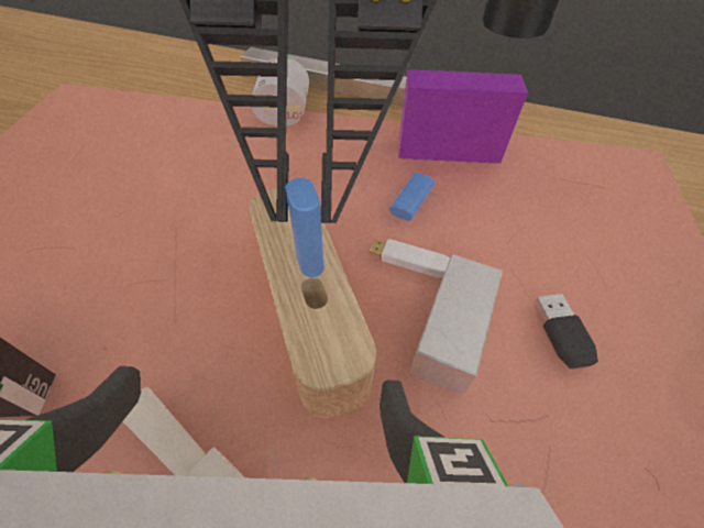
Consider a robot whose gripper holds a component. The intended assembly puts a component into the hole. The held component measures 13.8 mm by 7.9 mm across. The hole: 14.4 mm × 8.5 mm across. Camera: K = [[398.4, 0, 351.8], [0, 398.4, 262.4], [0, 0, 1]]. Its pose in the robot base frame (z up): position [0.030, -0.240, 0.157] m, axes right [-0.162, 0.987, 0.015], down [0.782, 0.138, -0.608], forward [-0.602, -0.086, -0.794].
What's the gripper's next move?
It's lined up and straight, so guide it straight in.

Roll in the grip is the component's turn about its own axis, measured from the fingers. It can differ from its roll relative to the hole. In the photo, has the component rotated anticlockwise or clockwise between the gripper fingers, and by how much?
It has rotated 21° anticlockwise between the fingers.

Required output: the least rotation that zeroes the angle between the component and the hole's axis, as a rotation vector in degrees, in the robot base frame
[0, 0, 0]

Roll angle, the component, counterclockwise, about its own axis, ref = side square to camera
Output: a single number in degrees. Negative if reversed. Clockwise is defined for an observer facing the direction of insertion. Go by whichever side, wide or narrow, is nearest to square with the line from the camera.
+11

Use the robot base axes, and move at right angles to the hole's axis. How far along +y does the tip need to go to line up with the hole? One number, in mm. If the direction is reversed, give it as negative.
+0.2

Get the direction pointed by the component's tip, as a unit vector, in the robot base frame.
[0.00, 0.00, -1.00]

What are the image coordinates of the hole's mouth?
(314,292)

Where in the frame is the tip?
(310,262)

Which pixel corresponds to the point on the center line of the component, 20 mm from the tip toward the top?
(305,221)

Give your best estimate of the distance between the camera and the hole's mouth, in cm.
15.1 cm

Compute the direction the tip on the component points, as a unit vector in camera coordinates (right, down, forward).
[-0.02, 0.61, 0.79]

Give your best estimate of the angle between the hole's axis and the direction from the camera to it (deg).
33

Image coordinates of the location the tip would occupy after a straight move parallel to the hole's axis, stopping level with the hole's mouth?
(313,293)

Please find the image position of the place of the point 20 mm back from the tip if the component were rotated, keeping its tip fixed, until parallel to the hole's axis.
(305,221)

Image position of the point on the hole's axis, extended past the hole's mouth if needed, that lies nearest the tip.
(310,262)
